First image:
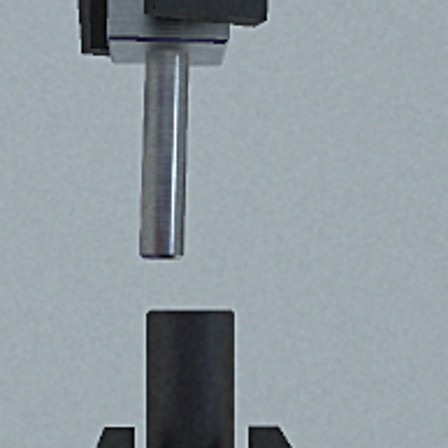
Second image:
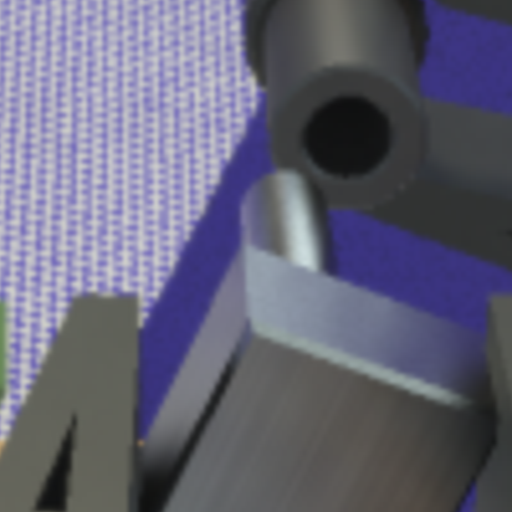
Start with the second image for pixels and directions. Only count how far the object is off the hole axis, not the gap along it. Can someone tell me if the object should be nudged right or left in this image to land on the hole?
It should be nudged right.
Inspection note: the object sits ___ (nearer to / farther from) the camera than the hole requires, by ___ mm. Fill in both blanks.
Farther from, 1.6 mm
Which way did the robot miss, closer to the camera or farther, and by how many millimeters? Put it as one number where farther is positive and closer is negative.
+1.6 mm
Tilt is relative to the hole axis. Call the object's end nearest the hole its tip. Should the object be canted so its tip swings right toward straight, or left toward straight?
Right
